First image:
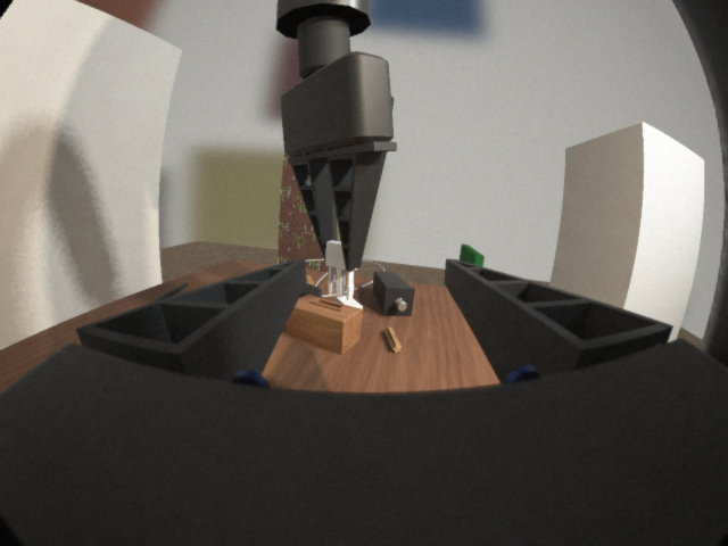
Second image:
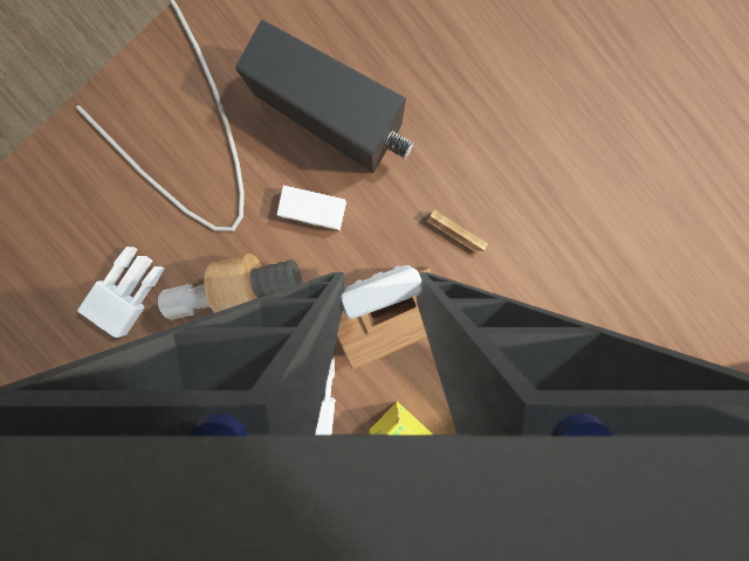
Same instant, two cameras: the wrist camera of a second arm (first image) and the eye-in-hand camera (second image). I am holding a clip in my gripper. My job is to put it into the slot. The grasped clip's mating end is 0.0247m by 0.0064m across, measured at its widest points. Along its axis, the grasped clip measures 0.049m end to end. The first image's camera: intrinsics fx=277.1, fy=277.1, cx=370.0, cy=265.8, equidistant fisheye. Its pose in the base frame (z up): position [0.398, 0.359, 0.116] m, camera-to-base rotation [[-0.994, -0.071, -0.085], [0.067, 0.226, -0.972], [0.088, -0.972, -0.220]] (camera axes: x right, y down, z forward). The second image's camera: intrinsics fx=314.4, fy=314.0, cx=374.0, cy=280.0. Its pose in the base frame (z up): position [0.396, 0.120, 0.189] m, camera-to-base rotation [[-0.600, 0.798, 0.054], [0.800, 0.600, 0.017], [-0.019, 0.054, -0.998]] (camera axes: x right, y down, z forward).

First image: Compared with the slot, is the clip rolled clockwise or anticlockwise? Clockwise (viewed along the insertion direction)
clockwise
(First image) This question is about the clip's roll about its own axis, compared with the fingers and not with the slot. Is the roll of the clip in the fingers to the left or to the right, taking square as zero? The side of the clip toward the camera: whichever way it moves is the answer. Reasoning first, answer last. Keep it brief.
Across its tip, its midline runs from (330, 293) to (350, 299)
Square in the fingers, that would run from (333, 292) to (347, 300)
So it's rolled about 20° to the right
Final answer: right
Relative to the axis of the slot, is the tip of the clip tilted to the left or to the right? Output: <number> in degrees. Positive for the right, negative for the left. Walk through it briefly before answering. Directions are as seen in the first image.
Tip at (340, 296)
30 mm back along its center line: (341, 264)
If it were straight, that would be at (342, 263)
The difference has a component of 1.2 px to the left
At about 1.15 px/mm, that's 1.2 / 1.15 = 1.0 mm
Its rear end leans asin(1.0 / 30) = 2° that way, so its tip points to the right
Final answer: 2
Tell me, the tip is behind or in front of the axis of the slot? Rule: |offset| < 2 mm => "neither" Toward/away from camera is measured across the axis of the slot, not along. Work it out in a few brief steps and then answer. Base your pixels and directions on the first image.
Tip at (340, 296), slot at (328, 303)
Gap along the axis ≈ 2.1 mm
Pushed straight in, it lands at (340, 298)
Its miss has a component of 5.6 px away from the viewer
Scale that way ≈ 0.4 px/mm
Offset = 5.6 / 0.4 = 14.0 mm
Final answer: behind
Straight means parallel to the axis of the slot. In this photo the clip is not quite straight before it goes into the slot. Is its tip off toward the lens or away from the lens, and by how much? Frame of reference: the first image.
Away from the lens, 3°
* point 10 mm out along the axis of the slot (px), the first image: (329, 292)
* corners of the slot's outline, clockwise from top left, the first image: (314, 301), (319, 299), (343, 305), (339, 308)
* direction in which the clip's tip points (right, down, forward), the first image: [-0.06, 0.96, 0.27]
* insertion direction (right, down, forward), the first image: [-0.09, 0.97, 0.22]
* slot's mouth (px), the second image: (391, 310)
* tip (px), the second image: (379, 279)
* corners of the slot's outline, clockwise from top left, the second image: (365, 314), (411, 294), (417, 306), (371, 327)
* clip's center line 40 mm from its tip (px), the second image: (381, 290)
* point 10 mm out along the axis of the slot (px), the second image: (392, 313)
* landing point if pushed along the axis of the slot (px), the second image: (379, 279)
